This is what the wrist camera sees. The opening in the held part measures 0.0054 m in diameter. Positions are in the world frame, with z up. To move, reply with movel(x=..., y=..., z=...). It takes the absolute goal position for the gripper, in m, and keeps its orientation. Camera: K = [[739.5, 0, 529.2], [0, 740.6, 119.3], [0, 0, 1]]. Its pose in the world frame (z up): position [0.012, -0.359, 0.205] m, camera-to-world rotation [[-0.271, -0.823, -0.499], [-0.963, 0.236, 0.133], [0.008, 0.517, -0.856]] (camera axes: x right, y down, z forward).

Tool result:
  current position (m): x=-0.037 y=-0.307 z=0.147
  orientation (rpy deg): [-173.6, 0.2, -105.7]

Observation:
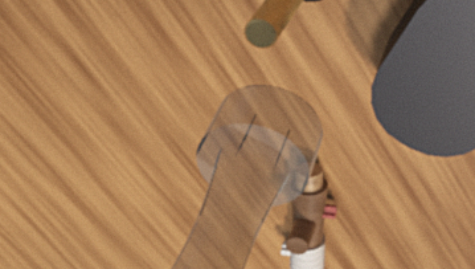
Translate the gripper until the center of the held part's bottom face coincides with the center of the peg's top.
movel(x=-0.028, y=-0.306, z=0.135)
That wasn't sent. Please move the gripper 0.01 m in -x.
movel(x=-0.047, y=-0.307, z=0.147)
